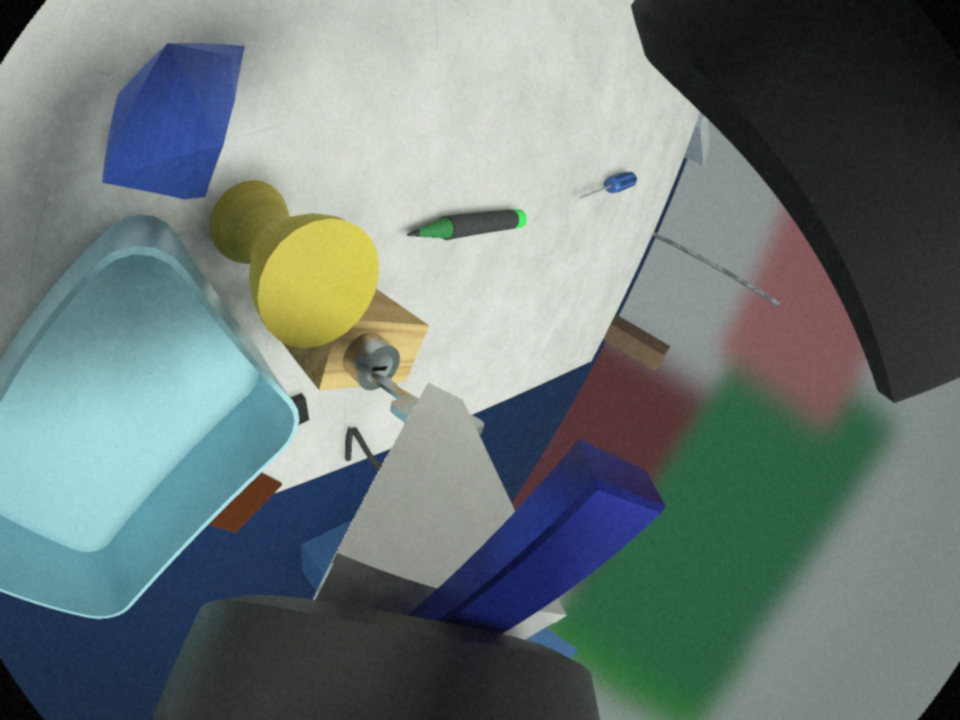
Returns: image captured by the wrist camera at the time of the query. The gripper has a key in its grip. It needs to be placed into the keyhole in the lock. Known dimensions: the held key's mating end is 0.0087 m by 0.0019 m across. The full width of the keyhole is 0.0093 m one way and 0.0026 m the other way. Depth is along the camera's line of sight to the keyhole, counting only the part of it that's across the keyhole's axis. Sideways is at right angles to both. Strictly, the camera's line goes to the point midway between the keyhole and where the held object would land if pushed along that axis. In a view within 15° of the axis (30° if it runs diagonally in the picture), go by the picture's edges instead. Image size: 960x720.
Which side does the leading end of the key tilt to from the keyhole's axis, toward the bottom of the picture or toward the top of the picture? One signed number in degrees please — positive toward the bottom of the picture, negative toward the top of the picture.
6
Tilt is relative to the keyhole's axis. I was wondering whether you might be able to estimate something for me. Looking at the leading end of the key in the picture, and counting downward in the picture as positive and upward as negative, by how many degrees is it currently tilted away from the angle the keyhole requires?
+6°
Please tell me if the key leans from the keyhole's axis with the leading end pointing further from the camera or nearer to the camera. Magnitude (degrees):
further, 14°
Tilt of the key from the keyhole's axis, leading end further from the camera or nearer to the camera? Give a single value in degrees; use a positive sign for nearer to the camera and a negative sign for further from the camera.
-14
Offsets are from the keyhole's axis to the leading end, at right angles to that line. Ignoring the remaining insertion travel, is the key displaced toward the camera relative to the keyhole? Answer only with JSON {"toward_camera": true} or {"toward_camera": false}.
{"toward_camera": true}
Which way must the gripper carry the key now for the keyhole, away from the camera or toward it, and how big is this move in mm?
Away from the camera, 1.2 mm.
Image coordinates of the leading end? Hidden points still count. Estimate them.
x=375, y=375
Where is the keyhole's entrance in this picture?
x=379, y=368
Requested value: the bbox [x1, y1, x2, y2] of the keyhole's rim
[371, 365, 387, 371]
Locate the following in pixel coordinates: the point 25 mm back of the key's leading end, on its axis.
x=407, y=397
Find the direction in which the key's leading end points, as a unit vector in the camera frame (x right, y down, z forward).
[-0.72, -0.32, 0.61]
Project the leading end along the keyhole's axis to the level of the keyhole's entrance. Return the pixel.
x=372, y=373
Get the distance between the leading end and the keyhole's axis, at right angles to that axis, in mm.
3.9 mm
